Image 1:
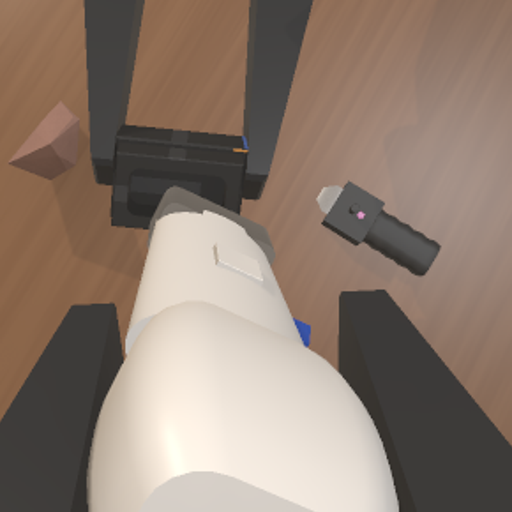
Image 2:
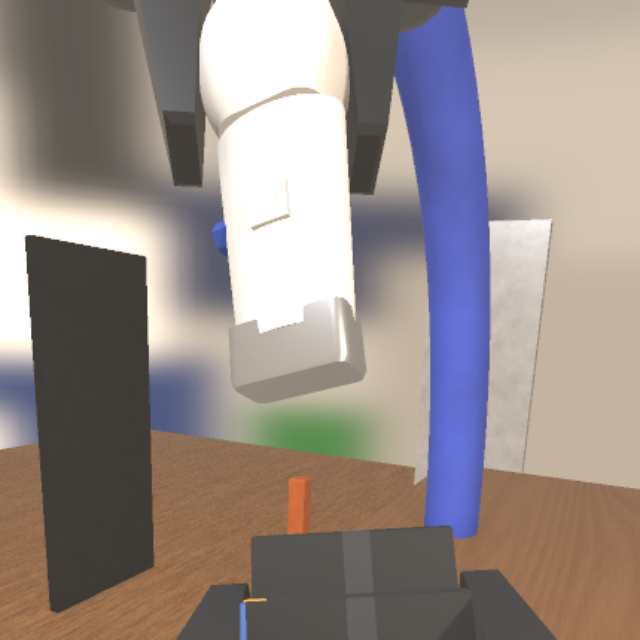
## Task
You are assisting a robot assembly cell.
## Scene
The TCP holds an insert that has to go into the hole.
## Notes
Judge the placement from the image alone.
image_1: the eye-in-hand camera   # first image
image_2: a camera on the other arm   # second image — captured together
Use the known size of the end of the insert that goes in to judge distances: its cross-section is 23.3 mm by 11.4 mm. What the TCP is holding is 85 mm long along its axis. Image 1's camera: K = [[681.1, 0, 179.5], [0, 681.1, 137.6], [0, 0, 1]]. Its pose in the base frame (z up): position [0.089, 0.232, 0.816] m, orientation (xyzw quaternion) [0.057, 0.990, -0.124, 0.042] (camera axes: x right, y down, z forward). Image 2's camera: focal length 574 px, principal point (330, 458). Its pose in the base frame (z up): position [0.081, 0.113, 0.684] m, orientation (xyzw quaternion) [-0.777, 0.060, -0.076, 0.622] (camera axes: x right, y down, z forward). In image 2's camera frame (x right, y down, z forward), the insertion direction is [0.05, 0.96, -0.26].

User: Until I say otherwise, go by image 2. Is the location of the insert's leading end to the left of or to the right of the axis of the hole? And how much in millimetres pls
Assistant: 7.7 mm left
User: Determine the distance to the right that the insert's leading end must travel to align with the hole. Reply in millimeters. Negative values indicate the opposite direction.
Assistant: 7.7
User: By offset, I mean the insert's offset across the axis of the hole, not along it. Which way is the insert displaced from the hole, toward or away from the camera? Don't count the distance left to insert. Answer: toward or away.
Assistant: toward
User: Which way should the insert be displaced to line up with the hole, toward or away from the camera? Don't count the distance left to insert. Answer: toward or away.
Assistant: away
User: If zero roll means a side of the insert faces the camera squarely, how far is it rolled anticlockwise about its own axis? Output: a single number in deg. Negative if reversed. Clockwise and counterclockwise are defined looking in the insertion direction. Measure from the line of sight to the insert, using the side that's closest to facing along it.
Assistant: -24.3
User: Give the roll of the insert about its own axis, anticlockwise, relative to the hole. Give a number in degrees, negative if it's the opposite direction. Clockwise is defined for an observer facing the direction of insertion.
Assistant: -20.6
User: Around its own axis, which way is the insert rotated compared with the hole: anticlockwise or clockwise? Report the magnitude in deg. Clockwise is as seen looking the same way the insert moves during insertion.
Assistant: 20.6° clockwise
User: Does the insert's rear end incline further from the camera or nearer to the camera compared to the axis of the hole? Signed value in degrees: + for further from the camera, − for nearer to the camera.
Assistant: -1.4
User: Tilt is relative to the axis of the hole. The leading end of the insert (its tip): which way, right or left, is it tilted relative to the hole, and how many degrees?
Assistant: Right, 2.1°
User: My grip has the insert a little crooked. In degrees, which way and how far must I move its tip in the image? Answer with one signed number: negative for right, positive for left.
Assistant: 2.1°
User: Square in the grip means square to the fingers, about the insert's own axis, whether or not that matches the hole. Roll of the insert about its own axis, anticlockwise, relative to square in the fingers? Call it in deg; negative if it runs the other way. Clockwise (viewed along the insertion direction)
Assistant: -30.2
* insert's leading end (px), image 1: (208, 228)
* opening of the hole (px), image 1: (176, 196)
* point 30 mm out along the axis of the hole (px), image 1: (170, 244)
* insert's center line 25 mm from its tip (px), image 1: (215, 280)
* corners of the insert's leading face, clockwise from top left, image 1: (172, 183), (268, 228), (244, 272), (149, 228)
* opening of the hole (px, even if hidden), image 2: (351, 538)
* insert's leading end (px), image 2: (299, 384)
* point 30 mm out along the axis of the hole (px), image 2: (341, 376)
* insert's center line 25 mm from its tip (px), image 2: (289, 260)
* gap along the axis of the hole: 27.7 mm
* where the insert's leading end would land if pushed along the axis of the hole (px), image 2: (305, 538)
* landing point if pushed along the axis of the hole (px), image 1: (208, 186)
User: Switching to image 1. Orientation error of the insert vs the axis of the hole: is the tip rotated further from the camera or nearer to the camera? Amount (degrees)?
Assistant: 1.4° further
